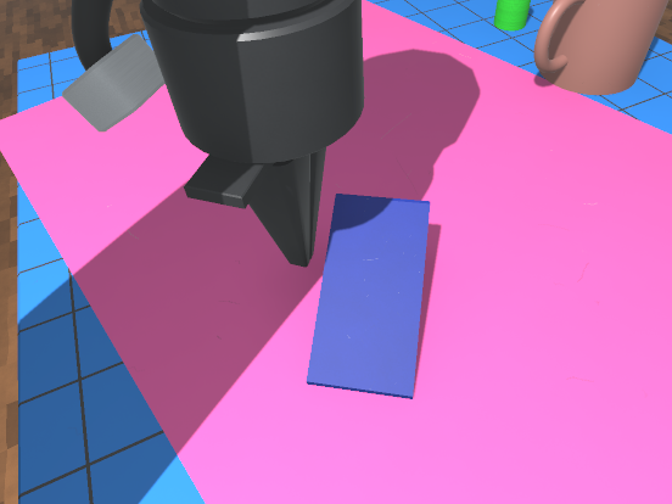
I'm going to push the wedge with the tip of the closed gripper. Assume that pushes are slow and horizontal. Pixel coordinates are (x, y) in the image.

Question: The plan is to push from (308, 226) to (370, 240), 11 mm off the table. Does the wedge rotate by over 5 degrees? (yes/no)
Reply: yes
